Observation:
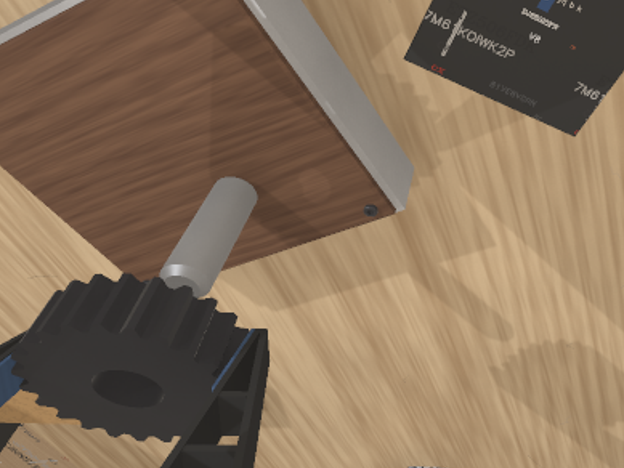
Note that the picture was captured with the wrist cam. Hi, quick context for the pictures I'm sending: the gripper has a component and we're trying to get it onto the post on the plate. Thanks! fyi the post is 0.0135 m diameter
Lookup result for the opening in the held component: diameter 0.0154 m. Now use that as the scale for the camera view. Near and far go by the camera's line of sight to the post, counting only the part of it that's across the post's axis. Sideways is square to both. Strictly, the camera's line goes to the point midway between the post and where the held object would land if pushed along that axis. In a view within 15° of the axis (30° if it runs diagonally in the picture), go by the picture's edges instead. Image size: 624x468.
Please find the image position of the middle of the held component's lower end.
[153, 338]

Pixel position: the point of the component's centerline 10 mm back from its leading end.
[134, 376]

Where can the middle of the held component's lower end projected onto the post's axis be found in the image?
[152, 339]

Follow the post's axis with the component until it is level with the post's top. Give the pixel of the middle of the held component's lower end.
[183, 286]

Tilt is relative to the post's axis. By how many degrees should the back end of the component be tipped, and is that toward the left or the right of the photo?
3°, toward the left.

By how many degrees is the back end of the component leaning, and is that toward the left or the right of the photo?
3°, toward the right.

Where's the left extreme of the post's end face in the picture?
[164, 280]

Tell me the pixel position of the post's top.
[181, 287]

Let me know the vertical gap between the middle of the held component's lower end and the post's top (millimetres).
15.9 mm

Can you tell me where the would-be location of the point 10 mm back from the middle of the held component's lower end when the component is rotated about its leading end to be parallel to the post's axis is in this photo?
[132, 375]

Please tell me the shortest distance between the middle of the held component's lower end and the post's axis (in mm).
0.8 mm
